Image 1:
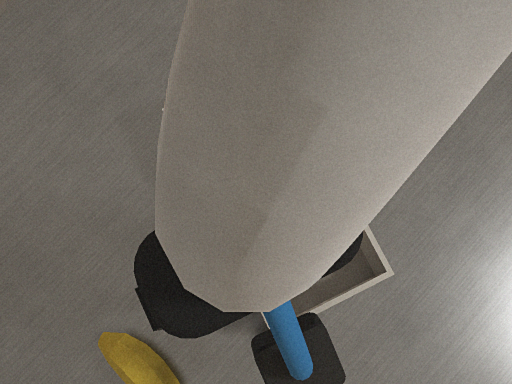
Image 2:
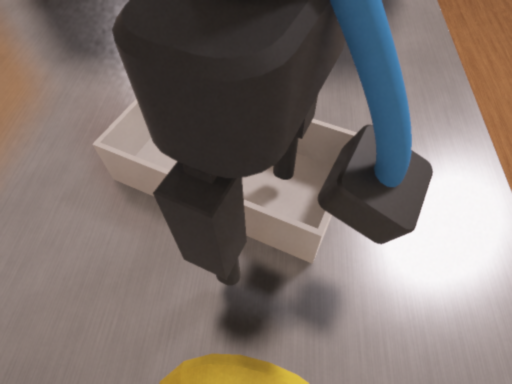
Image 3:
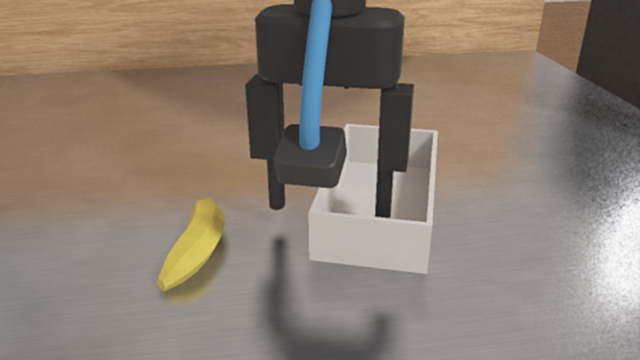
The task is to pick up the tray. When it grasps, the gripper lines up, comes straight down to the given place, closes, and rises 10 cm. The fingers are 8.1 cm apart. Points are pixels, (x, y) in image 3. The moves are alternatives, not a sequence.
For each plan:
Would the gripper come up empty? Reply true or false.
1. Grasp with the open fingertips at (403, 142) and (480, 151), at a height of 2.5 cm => true
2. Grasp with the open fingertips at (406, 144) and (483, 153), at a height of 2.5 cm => true
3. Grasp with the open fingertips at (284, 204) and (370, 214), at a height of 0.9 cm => false
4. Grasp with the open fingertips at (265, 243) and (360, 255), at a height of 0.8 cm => true
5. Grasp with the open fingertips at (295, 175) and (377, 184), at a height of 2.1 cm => false
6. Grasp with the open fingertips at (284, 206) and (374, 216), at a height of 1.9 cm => false
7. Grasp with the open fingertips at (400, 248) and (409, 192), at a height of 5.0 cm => true
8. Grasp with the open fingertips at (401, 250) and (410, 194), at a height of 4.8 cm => true
